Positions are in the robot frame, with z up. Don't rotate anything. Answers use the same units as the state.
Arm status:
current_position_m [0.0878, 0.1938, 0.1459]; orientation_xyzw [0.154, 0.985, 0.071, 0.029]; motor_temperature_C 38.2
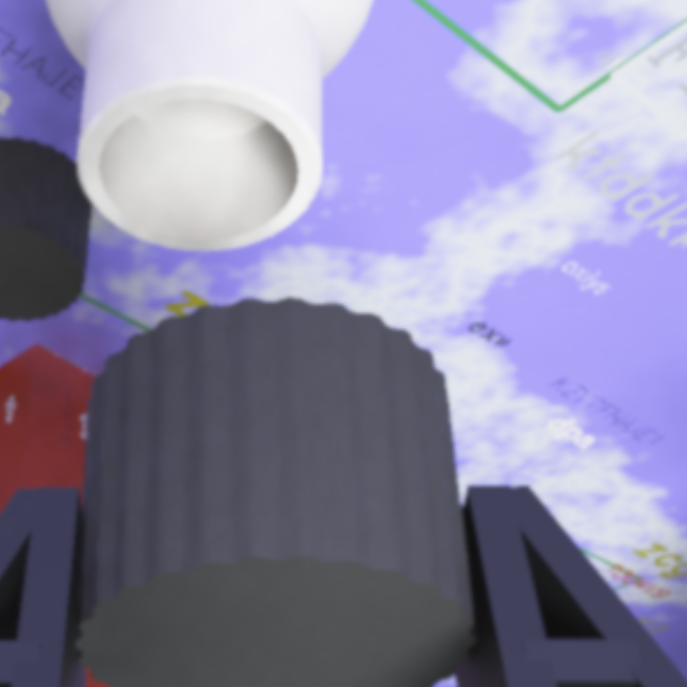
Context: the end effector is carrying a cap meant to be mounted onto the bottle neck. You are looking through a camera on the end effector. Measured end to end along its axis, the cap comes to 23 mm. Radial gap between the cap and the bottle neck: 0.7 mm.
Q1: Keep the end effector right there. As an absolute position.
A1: [0.0878, 0.1938, 0.1459]
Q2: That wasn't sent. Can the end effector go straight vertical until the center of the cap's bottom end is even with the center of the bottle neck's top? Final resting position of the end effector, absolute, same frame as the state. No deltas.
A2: [0.0878, 0.1938, 0.1159]
